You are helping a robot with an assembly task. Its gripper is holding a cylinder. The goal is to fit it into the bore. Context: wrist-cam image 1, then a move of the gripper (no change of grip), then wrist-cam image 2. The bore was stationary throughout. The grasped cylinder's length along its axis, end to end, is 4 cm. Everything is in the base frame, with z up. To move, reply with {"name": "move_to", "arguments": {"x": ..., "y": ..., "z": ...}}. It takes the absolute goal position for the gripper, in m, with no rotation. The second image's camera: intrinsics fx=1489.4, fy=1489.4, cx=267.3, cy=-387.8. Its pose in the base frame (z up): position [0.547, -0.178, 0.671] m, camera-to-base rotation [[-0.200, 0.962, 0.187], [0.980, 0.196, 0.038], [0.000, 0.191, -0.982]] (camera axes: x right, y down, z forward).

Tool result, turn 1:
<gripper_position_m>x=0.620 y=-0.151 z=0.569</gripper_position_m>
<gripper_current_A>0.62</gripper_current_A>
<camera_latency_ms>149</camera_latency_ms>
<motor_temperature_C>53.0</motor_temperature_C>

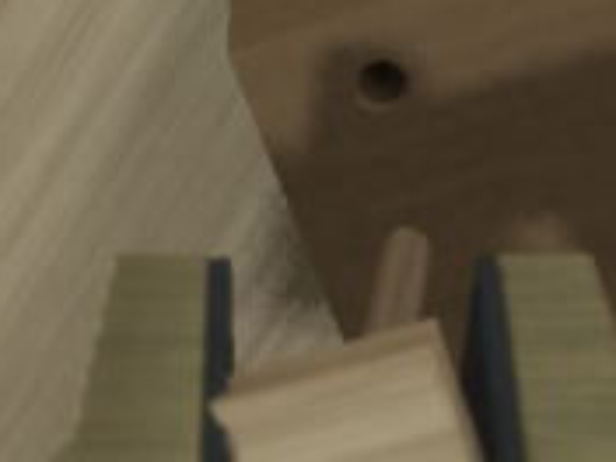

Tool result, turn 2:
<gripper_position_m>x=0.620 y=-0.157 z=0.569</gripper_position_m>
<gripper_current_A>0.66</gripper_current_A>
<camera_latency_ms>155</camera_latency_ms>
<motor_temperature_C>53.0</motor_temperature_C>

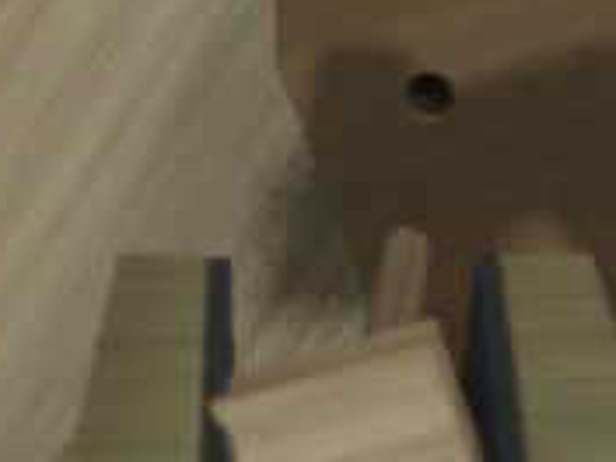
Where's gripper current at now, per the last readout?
0.66 A
